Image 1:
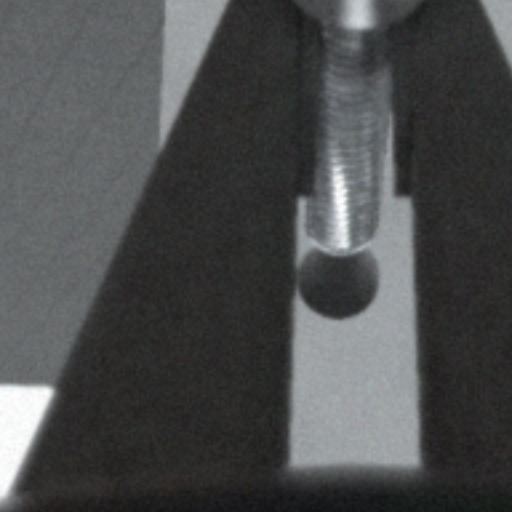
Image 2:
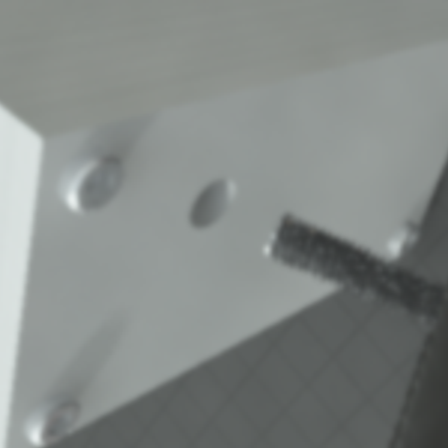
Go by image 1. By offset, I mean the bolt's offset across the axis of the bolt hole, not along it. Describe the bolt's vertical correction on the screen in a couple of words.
Move it down
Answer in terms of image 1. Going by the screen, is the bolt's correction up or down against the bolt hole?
The correction is down on the screen.
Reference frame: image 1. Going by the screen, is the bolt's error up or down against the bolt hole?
The error is up on the screen.
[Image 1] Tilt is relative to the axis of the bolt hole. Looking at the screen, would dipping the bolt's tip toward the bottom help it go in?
No
